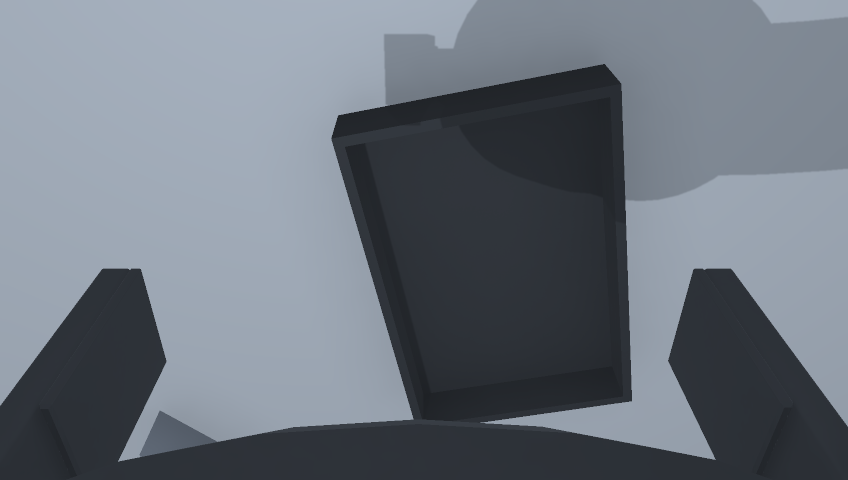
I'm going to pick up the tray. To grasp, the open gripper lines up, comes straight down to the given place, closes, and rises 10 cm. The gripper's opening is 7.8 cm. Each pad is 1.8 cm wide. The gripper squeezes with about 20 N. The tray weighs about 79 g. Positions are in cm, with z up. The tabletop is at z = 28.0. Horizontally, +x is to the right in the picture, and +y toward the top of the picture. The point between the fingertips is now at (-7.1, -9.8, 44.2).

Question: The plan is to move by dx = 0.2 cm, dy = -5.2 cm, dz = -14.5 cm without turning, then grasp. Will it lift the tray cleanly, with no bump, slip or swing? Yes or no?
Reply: Yes

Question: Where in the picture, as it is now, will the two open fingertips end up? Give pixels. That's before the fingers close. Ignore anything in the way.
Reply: (322, 185) and (524, 186)

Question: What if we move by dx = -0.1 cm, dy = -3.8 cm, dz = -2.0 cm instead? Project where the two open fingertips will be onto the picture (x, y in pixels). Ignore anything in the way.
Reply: (225, 398) and (601, 398)

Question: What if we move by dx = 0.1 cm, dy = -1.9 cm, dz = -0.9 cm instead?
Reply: (204, 367) and (645, 366)

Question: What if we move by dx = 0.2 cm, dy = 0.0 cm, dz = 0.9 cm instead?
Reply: (150, 357) and (719, 357)
